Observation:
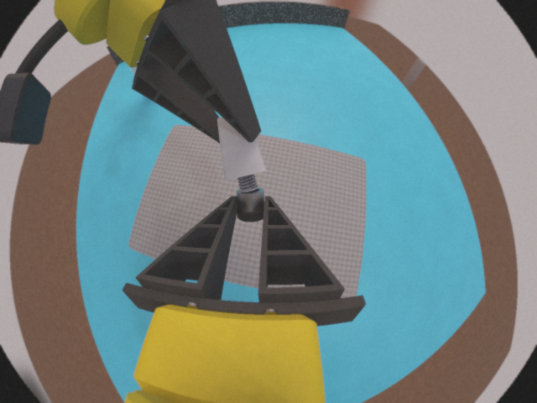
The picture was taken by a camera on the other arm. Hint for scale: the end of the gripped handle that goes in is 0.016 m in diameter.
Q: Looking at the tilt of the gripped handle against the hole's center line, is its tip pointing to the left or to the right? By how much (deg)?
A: 9 degrees right
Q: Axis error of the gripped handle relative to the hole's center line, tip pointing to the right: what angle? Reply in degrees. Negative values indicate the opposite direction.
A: +9
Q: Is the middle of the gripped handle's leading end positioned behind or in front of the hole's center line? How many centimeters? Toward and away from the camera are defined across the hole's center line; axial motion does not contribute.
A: Can't tell exactly from this view: probably between 0.50 cm in front and 1.10 cm behind. A closer look or another angle would help.
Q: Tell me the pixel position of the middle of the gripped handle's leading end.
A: [249, 189]
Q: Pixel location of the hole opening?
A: [250, 190]
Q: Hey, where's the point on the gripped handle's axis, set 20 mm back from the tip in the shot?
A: [243, 166]
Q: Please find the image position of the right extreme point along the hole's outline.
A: [259, 189]
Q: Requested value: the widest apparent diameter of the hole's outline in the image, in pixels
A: 20
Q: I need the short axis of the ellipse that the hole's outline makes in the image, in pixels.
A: 5
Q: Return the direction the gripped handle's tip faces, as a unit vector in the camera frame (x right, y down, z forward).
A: [0.20, 0.93, 0.29]
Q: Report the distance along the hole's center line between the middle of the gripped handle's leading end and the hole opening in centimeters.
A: 0.13 cm
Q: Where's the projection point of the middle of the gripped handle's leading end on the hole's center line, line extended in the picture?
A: [250, 188]
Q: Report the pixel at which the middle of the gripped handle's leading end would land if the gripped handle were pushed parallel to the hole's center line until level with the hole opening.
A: [249, 191]
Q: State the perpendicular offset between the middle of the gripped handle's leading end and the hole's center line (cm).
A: 0.20
